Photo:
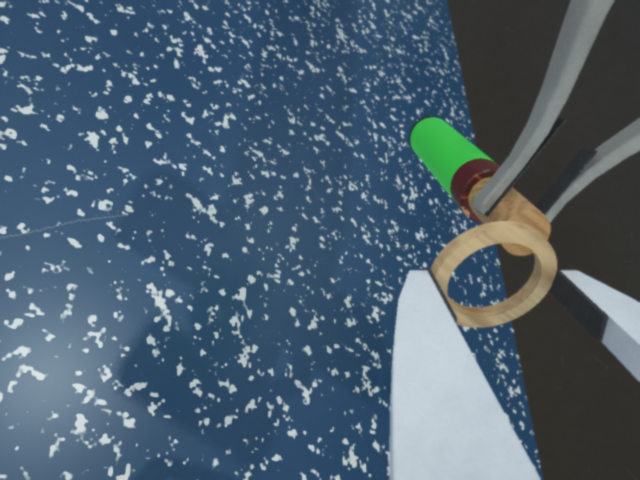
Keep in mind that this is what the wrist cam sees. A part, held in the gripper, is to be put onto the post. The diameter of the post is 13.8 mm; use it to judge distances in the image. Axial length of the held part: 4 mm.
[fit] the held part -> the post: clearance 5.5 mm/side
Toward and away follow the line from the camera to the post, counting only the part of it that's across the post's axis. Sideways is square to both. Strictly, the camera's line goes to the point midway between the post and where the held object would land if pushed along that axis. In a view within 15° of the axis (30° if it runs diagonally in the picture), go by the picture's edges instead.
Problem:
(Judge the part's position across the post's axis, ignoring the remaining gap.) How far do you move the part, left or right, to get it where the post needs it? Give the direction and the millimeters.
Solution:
14.0 mm right
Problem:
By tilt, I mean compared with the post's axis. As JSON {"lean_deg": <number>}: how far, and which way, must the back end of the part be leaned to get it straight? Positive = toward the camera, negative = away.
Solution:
{"lean_deg": 9.1}
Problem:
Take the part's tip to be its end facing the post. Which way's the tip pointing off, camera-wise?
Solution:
Toward the camera.
